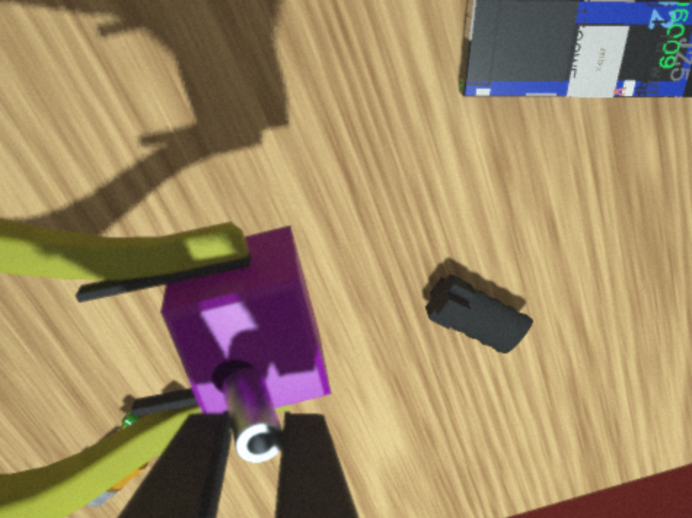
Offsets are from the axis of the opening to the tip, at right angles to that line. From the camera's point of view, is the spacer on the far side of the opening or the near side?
The far side
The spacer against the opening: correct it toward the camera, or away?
toward the camera
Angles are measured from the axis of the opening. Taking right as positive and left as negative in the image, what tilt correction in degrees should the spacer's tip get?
9°
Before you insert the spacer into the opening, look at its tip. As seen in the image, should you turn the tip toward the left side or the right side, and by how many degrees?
The right side, 9 degrees
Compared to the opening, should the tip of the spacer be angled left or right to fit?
Right.
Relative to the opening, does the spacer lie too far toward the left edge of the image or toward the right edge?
It lies too far toward the right edge.
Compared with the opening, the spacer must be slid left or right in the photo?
Left
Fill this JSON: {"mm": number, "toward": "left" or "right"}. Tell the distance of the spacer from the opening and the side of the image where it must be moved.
{"mm": 2.1, "toward": "left"}
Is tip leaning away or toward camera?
away
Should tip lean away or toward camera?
toward
